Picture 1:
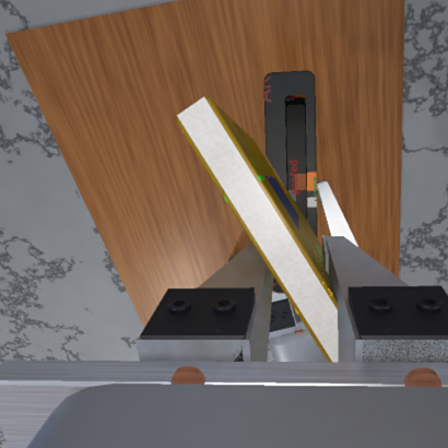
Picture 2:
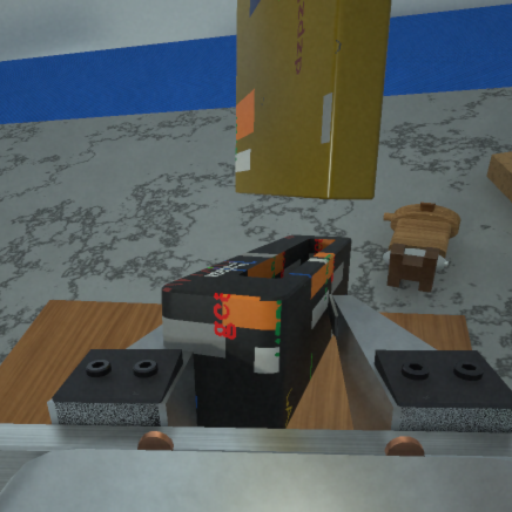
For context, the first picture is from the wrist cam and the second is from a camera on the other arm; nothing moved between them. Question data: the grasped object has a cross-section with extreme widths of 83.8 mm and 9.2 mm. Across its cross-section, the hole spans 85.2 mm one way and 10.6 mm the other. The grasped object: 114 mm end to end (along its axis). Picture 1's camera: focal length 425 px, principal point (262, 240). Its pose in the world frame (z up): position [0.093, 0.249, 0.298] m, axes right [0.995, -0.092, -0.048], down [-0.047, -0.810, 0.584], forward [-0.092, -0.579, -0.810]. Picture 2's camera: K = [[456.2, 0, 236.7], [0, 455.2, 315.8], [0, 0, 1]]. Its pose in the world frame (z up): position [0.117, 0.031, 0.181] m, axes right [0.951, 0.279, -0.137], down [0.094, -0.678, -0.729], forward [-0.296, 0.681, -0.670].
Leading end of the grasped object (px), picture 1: (295, 221)
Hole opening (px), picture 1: (296, 179)
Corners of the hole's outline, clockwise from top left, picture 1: (284, 95), (305, 94), (308, 259), (288, 259)
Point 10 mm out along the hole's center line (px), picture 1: (296, 179)
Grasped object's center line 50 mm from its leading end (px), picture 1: (294, 233)
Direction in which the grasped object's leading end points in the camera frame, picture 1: [0.08, -0.14, 0.99]
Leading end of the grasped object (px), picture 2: (282, 195)
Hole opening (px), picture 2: (299, 252)
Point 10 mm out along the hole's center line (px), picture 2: (301, 219)
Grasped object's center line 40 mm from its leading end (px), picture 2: (288, 17)
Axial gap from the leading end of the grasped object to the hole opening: 17.4 mm
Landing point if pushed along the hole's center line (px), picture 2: (279, 262)
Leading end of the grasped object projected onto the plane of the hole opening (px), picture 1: (295, 218)
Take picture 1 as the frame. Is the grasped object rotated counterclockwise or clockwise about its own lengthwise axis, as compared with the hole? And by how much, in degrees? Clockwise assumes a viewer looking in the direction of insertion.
Counterclockwise, 30°
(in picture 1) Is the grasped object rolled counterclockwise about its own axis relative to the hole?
Yes
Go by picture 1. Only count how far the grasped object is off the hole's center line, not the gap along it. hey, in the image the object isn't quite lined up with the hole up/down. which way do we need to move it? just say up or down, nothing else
up
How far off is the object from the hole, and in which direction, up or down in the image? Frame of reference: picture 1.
20.4 mm down
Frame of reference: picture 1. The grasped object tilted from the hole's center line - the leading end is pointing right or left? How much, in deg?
0°
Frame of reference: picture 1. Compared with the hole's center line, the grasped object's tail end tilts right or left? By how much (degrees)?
0°
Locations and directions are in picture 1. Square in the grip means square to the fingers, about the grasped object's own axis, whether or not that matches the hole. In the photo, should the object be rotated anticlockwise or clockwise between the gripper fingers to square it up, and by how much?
It should be rotated 30° clockwise between the fingers.
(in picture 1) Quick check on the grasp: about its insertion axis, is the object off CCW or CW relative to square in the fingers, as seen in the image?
CCW
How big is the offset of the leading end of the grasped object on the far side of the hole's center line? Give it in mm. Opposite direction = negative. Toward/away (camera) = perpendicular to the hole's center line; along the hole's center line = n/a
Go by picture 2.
-19.6
